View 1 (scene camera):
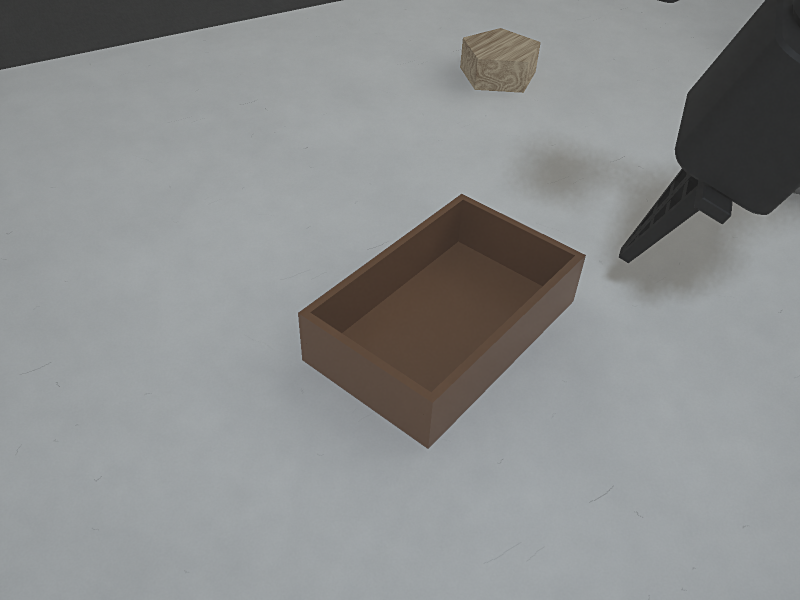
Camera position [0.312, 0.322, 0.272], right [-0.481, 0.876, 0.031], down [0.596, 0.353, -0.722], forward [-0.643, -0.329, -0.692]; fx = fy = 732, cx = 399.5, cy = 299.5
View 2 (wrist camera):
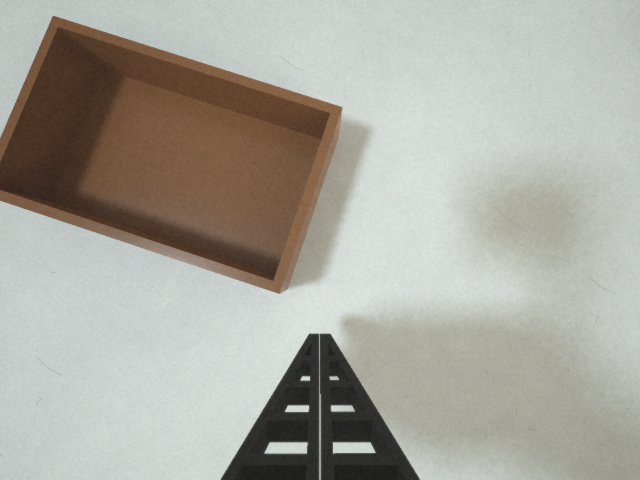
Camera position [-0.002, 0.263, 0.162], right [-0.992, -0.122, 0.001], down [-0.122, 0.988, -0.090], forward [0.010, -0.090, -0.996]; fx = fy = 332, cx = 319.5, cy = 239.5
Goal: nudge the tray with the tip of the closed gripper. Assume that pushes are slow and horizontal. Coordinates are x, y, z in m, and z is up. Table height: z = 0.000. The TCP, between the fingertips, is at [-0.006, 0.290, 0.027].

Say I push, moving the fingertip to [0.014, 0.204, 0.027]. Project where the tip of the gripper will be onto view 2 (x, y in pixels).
[297, 125]

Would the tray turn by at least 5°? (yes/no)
yes
